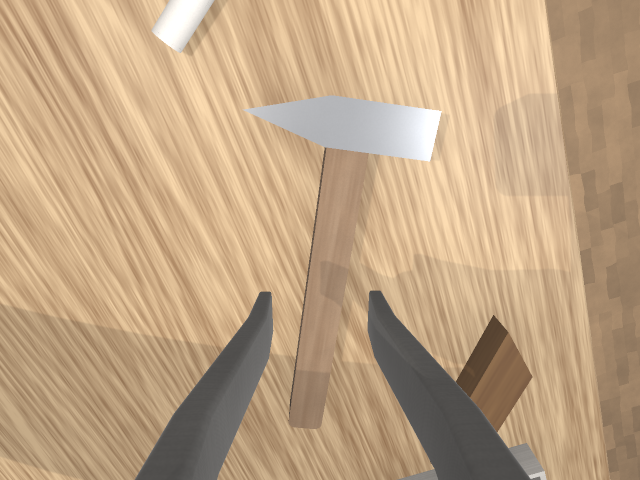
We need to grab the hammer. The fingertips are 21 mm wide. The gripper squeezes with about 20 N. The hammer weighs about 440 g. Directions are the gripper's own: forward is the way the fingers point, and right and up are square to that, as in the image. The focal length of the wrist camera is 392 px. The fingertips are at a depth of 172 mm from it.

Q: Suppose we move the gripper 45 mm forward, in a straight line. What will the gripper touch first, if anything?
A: Nothing

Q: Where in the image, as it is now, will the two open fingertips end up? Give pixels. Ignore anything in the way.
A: [279, 270] and [356, 269]

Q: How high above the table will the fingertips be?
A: 35 mm
